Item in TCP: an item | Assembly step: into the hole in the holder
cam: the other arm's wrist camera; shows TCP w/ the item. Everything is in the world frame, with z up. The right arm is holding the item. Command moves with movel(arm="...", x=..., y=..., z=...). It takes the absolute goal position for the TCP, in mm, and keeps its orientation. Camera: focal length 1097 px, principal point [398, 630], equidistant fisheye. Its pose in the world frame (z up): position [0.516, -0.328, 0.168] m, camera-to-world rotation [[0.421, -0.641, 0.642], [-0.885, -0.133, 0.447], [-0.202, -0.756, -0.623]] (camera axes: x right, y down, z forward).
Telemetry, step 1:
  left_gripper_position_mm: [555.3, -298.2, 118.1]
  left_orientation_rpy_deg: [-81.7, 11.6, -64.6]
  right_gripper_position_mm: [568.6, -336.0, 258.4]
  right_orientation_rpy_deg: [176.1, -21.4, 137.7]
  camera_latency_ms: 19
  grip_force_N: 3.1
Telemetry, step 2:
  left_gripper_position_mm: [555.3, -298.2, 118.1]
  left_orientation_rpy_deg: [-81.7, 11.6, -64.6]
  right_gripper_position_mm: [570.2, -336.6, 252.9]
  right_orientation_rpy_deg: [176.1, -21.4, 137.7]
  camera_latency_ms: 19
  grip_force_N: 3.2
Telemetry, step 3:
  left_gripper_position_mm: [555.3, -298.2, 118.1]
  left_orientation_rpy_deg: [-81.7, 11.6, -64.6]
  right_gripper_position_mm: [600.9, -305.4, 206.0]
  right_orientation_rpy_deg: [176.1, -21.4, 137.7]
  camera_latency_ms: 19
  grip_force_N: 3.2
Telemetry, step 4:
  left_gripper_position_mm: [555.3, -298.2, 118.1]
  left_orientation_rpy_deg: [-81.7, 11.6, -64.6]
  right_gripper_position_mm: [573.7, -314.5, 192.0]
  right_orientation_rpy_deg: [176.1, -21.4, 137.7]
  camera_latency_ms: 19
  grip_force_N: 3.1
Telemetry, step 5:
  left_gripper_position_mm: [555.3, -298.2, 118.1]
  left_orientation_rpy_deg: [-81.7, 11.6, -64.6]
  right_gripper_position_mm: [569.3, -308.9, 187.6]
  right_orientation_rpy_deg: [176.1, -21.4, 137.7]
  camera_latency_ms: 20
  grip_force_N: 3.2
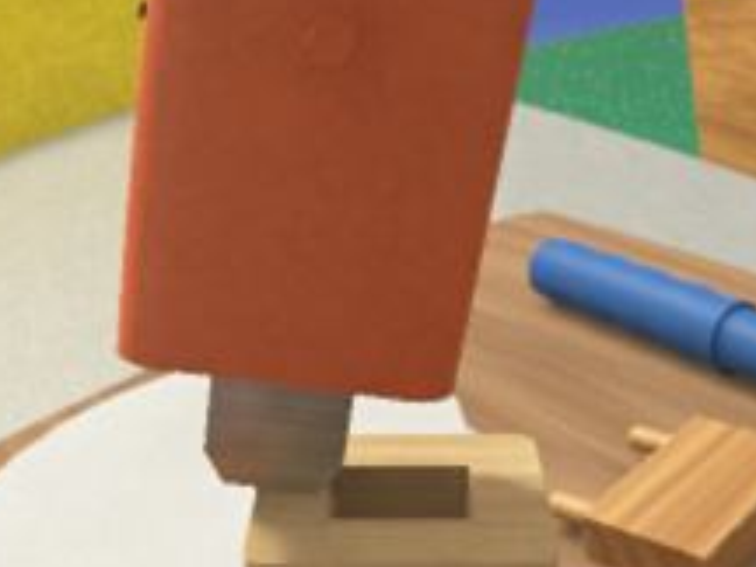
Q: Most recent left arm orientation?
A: [-81.7, 11.6, -64.6]
